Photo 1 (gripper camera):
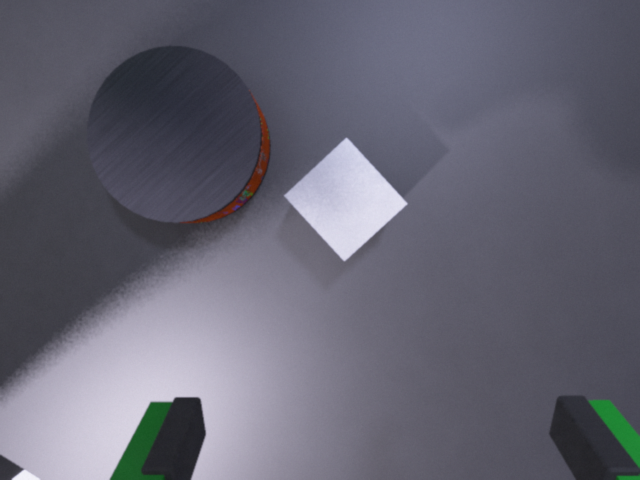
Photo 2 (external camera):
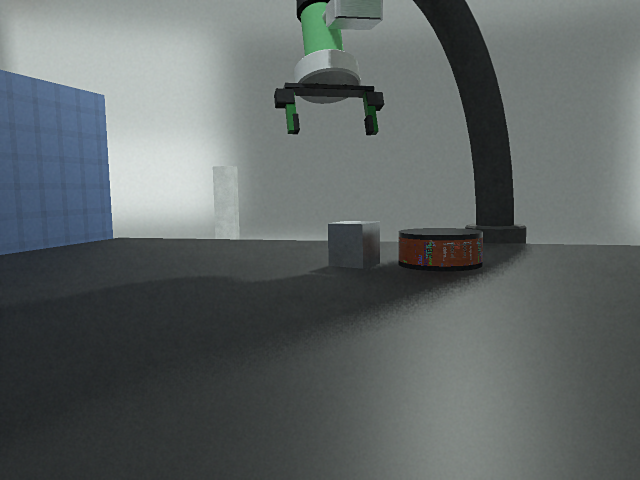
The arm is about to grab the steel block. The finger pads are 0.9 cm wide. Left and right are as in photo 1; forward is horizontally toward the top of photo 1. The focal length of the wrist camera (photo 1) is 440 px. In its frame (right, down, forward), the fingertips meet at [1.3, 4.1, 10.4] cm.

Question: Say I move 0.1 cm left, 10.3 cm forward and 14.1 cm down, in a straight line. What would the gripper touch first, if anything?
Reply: The can
